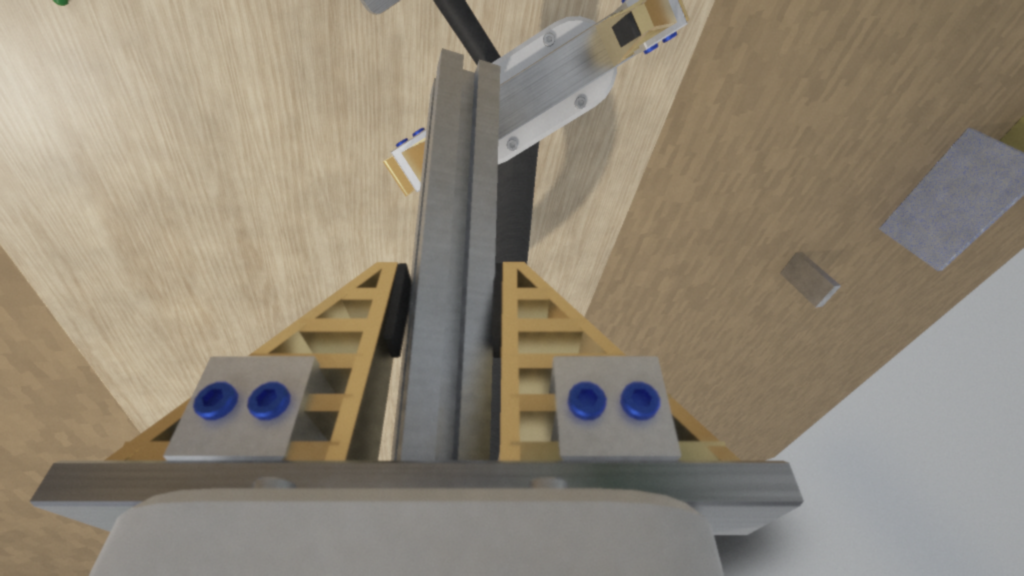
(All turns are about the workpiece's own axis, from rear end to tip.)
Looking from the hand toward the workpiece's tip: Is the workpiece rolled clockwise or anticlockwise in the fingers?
clockwise

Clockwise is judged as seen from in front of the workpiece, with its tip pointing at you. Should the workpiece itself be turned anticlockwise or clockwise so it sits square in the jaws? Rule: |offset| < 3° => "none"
clockwise

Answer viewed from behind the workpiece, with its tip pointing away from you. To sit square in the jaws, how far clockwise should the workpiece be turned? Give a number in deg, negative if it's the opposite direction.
-20
